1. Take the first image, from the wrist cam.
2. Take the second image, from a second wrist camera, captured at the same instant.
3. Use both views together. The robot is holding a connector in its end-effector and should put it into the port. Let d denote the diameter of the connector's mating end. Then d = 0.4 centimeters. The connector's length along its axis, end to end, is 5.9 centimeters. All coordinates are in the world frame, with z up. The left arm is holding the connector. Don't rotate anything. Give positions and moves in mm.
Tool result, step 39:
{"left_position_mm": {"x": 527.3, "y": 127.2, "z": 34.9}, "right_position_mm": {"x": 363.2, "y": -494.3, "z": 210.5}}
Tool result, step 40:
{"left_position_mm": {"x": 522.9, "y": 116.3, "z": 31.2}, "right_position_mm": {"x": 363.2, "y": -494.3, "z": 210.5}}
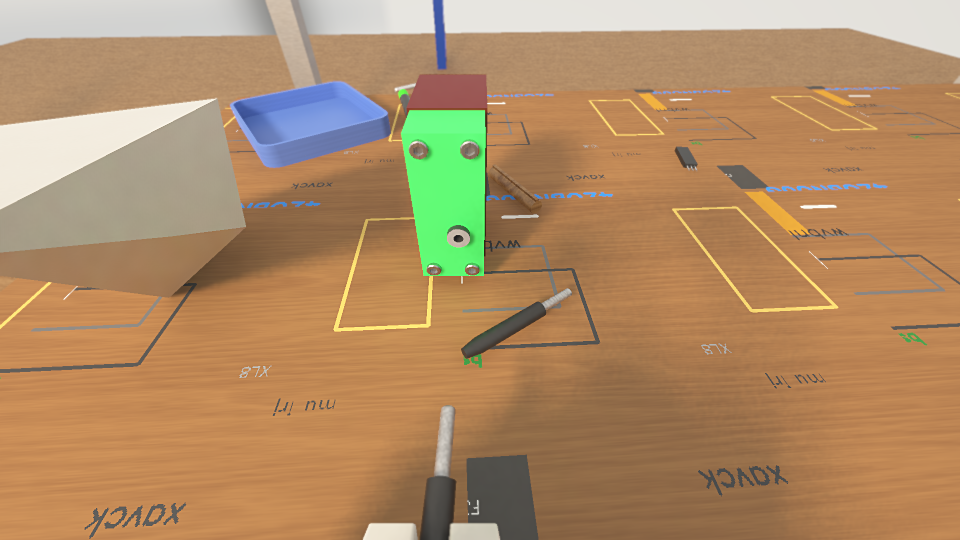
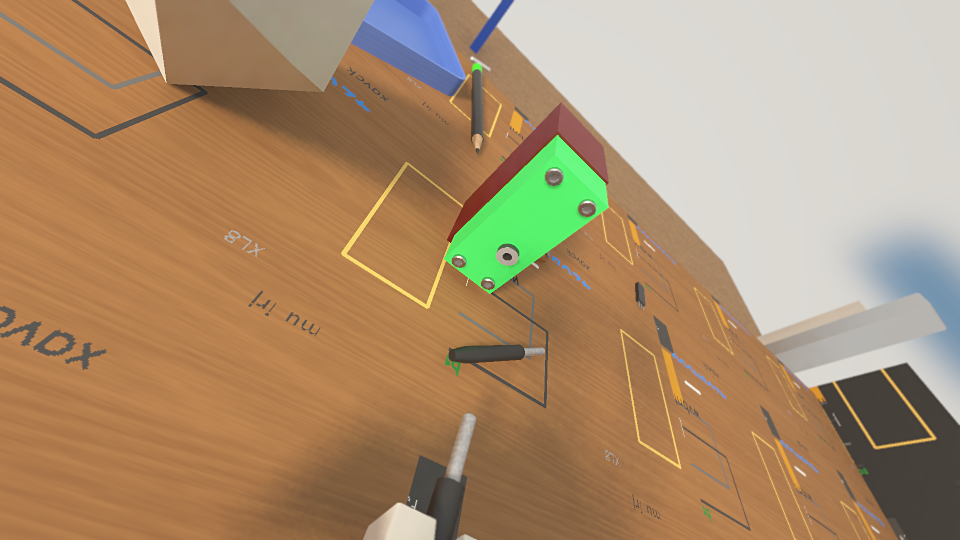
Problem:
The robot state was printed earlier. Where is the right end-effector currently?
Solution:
{"x": 363.2, "y": -494.3, "z": 210.5}

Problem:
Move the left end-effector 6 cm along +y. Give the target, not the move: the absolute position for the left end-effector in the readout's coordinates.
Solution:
{"x": 522.9, "y": 176.3, "z": 31.2}
